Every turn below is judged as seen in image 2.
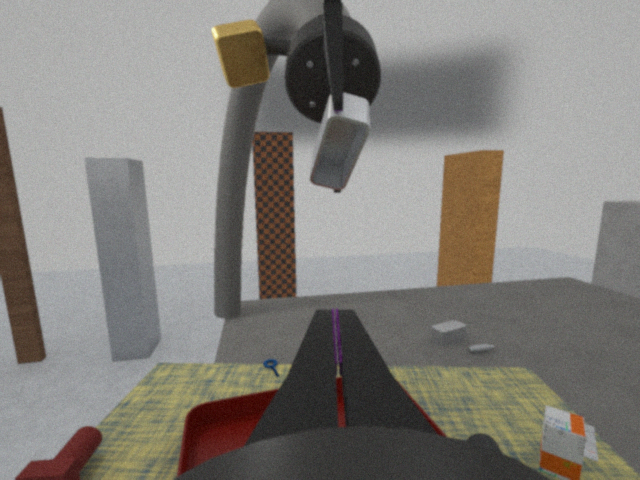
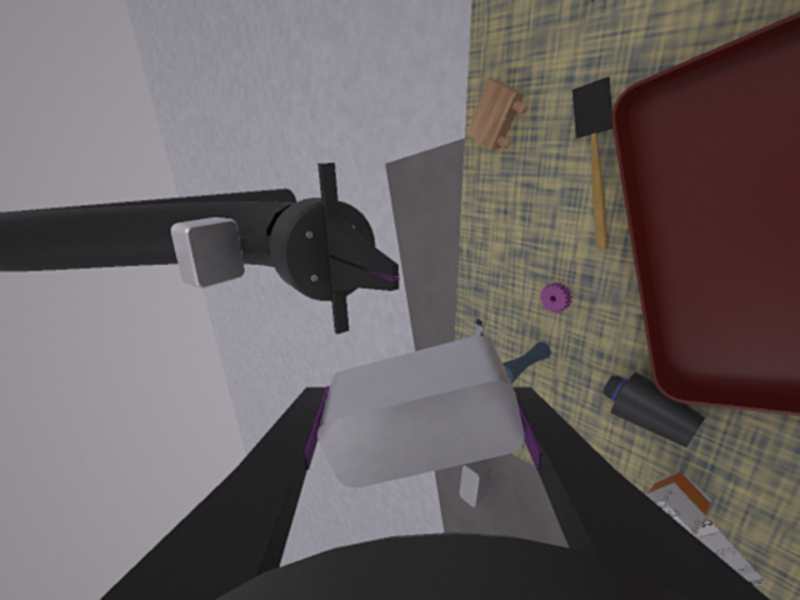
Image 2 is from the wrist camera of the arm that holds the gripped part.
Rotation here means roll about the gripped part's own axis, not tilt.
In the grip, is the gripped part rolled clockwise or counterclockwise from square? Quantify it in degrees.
Counterclockwise, 16°
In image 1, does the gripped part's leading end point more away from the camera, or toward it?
Toward
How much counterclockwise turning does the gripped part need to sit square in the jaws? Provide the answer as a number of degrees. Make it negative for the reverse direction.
-16
